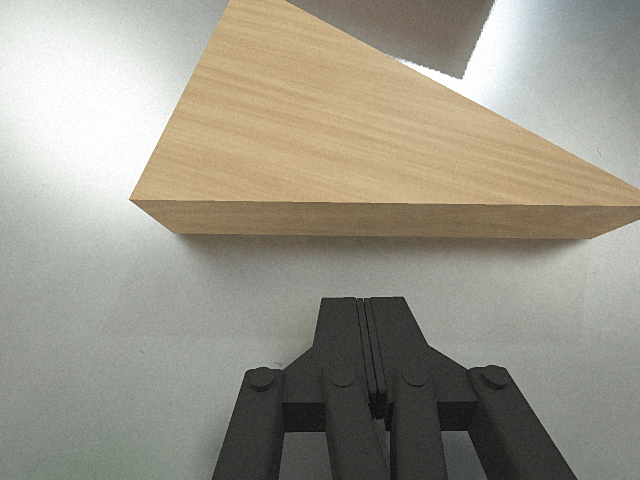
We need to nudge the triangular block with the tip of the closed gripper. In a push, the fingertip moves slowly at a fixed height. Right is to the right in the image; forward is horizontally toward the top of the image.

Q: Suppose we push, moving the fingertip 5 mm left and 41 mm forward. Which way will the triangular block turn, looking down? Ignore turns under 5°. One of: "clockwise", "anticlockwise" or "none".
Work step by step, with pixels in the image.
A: The push goes from (362, 310) to (338, 170).
In the image, it goes mostly up.
The center of mass is at (335, 144). Projected to the push's height, it's at (334, 155).
The push's line passes through the center of mass.
Pushing up, through the center of mass, slides it with almost no turn.
Answer: none
